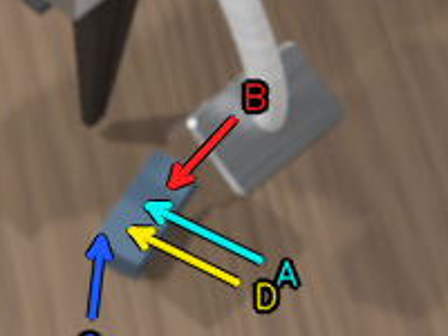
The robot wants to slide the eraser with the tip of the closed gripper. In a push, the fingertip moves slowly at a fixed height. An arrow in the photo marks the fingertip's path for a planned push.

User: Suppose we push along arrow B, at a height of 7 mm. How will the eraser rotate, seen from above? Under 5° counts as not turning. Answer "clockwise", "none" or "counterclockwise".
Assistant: none
